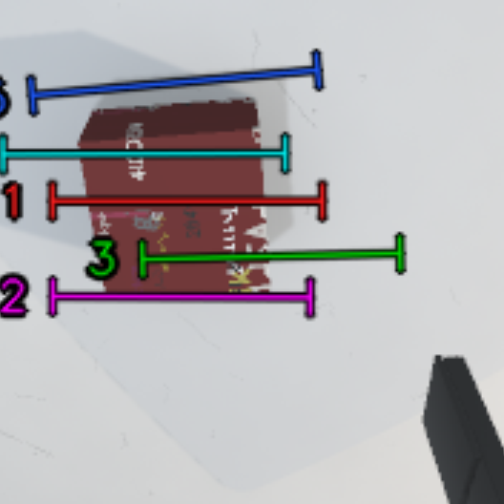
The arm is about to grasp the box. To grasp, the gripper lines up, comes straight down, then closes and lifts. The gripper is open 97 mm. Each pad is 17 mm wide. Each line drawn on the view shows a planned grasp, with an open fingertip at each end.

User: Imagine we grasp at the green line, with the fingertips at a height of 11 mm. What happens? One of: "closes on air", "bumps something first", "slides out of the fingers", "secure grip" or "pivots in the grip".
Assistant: bumps something first
